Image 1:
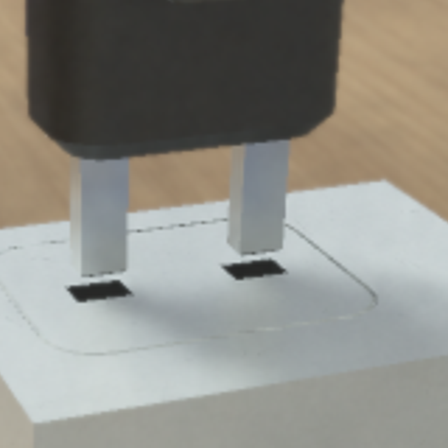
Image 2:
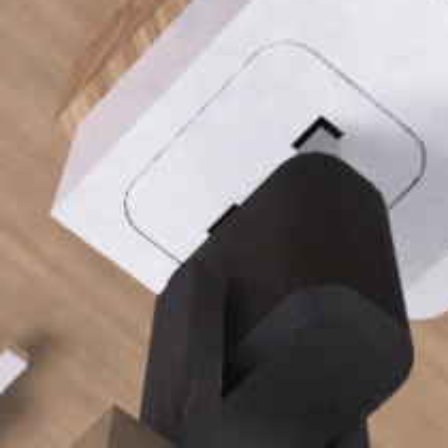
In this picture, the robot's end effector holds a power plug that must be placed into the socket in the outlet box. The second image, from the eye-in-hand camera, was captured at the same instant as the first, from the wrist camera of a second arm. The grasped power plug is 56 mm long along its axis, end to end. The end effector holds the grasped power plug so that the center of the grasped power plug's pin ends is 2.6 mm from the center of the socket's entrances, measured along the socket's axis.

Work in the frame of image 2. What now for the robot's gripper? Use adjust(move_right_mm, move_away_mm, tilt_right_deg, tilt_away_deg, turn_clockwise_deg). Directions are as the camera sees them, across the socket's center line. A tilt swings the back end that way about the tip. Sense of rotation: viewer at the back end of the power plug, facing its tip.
adjust(0.2, 0.3, 0, 0, 0)
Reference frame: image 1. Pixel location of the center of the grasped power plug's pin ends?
x=178, y=260
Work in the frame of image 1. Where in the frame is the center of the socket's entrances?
x=177, y=279
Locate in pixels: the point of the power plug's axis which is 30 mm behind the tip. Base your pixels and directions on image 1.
x=185, y=28
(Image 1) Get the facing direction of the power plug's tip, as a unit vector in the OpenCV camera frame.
[-0.01, 0.85, 0.52]
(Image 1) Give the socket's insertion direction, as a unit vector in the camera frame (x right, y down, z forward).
[-0.01, 0.85, 0.52]
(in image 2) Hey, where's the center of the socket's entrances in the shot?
x=273, y=183
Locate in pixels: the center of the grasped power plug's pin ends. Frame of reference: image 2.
x=272, y=189
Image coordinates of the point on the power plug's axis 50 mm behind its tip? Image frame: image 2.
x=276, y=388
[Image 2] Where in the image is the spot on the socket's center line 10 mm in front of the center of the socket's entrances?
x=274, y=214
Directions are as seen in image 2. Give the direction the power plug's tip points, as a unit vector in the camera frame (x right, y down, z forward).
[0.00, -0.30, 0.95]
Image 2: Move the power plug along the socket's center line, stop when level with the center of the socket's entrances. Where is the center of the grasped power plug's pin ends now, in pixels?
x=272, y=181
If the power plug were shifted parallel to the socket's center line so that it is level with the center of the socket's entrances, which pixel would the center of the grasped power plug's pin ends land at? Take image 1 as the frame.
x=177, y=278
